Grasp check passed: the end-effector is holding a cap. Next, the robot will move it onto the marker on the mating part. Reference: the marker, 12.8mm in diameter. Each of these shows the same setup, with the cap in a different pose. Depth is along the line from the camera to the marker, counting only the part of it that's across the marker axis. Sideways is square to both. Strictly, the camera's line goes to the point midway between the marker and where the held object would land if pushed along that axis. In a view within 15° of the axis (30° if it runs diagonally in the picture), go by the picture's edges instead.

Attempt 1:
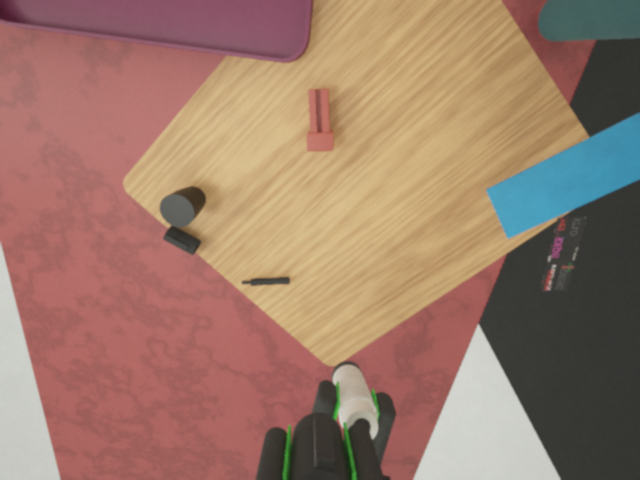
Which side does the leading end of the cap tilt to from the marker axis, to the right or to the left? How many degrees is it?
0°
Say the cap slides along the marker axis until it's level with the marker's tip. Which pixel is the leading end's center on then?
[317, 437]

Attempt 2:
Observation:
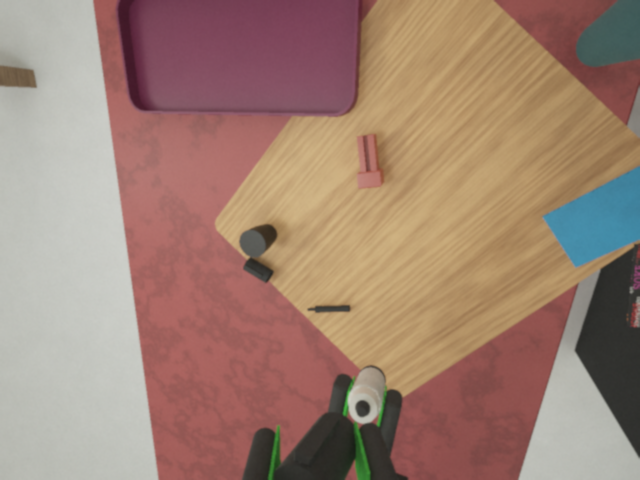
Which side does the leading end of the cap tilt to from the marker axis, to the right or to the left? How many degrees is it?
6° right
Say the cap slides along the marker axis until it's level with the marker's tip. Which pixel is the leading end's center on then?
[346, 414]

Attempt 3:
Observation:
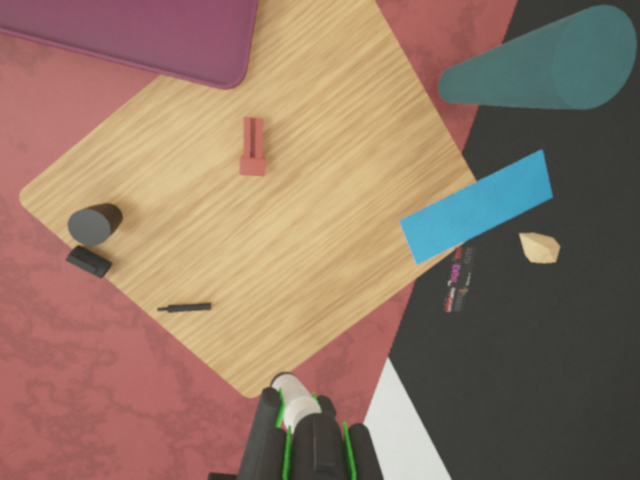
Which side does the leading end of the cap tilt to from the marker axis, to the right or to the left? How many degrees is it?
14° right
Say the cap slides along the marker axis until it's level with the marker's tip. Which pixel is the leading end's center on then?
[311, 428]

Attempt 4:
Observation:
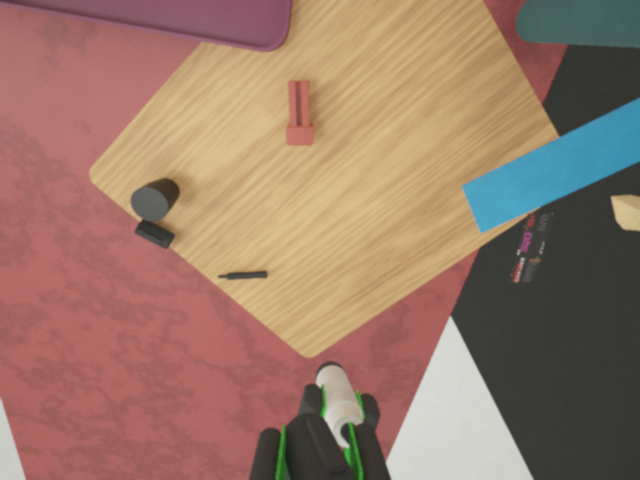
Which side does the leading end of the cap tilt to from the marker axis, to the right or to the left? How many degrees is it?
9° left
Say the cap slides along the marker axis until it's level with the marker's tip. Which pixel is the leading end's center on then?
[305, 434]

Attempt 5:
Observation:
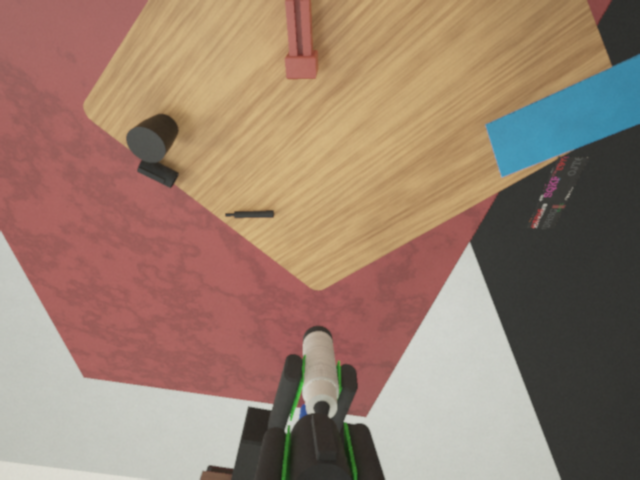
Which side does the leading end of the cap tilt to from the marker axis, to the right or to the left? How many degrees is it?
3° left
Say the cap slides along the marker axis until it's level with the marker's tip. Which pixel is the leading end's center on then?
[314, 418]

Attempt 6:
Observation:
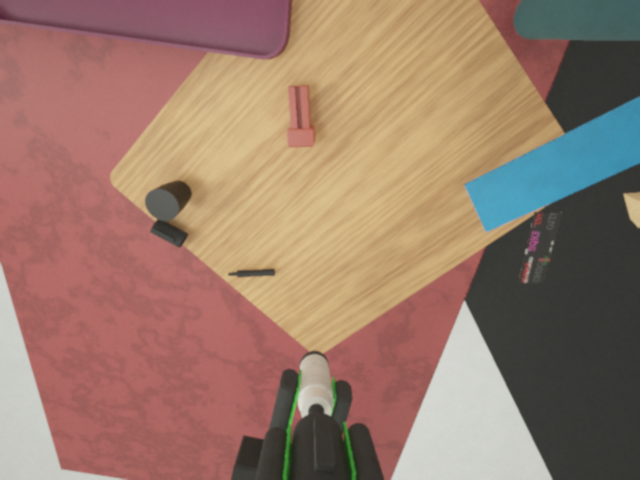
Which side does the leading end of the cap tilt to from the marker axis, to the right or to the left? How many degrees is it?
0°
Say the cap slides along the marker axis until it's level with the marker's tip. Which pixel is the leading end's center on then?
[316, 418]

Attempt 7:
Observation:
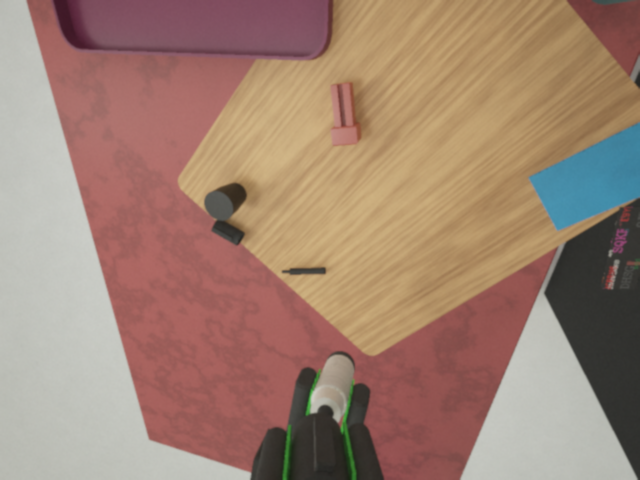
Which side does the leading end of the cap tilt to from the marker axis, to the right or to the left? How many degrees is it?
11° left
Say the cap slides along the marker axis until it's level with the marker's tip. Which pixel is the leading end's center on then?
[322, 421]

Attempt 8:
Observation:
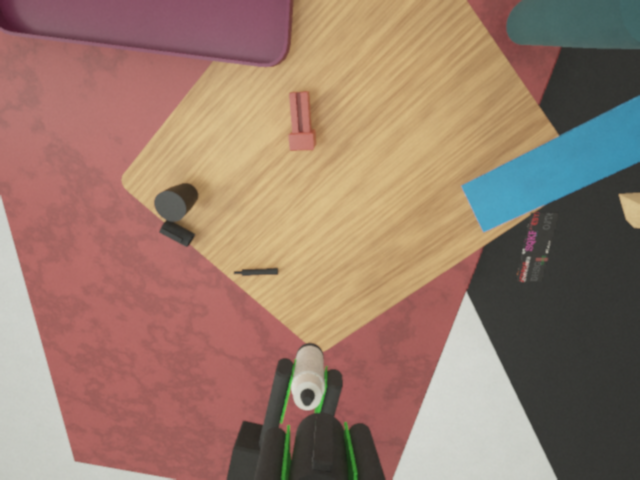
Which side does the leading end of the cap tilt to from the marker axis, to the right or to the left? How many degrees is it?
2° right
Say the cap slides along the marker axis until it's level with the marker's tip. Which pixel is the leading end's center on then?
[319, 403]
